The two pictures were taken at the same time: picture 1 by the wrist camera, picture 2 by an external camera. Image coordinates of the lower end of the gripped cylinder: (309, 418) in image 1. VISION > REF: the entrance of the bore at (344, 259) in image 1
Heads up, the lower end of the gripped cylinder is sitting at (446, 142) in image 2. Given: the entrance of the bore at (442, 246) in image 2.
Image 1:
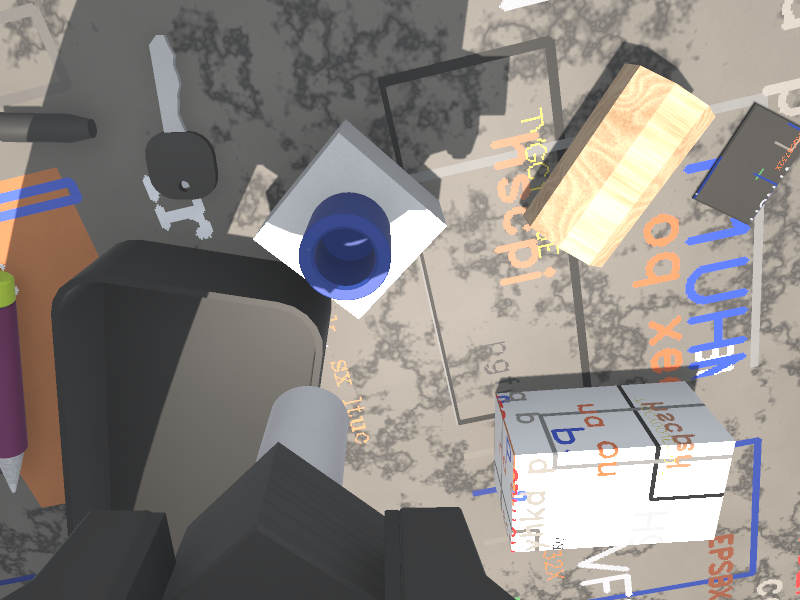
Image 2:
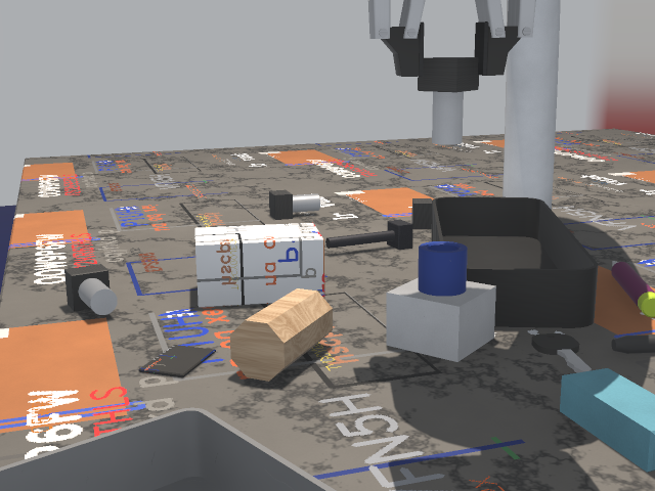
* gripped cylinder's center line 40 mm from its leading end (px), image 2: (448, 70)
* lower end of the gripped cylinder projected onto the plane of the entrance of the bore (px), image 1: (331, 307)
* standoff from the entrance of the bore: 56.2 mm
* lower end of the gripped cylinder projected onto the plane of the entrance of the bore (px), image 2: (444, 240)
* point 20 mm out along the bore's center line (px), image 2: (443, 211)
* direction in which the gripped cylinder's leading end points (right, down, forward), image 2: [0.01, 0.97, 0.24]
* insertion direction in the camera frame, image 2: [0.01, 0.97, 0.24]
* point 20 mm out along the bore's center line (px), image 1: (339, 286)
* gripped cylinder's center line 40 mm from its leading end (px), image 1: (278, 576)
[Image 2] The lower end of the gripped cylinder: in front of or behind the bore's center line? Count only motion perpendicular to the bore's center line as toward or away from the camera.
behind
